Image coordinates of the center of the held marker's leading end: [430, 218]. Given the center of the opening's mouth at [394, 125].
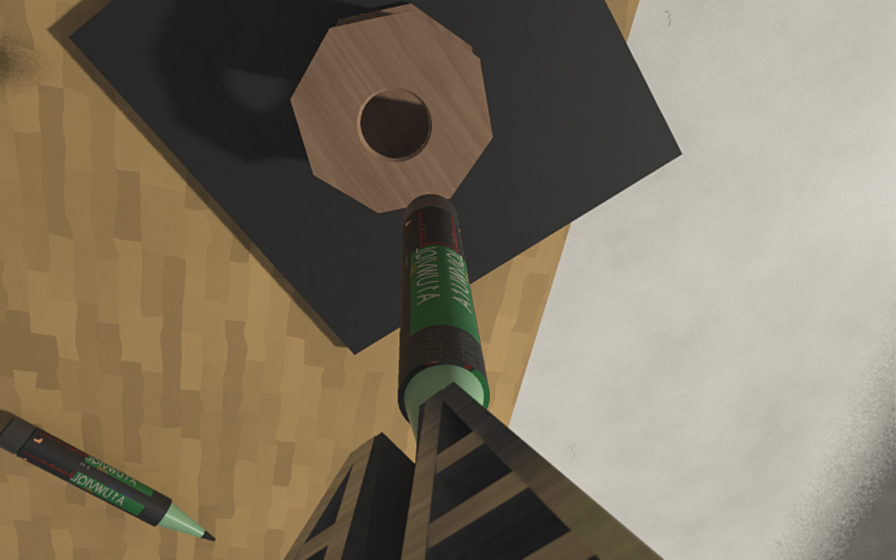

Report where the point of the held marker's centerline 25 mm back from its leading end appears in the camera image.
[433, 259]
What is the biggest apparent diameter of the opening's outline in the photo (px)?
70
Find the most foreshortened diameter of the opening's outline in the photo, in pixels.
68
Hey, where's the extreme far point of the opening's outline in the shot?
[395, 159]
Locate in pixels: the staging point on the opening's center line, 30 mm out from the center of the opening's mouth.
[392, 154]
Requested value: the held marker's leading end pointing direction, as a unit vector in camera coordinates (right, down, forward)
[-0.05, -0.43, 0.90]
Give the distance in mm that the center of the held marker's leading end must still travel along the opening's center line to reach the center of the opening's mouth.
Unclear from nearly end-on: probably 30 to 51 mm. A side view would help.
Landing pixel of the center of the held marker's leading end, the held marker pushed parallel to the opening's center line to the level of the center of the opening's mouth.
[426, 165]
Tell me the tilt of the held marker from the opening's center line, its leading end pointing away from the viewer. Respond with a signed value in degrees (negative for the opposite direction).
1
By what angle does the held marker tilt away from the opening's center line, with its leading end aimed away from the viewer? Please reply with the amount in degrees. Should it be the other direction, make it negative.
1
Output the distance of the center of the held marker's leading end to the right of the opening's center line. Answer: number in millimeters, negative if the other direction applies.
9
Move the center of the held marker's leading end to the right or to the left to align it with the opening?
left
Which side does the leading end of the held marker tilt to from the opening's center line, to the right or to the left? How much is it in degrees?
0°
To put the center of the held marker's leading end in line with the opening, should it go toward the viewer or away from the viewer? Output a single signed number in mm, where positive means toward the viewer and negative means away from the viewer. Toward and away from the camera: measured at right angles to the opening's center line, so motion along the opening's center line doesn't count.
12
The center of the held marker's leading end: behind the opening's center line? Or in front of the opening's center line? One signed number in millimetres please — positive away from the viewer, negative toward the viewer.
12
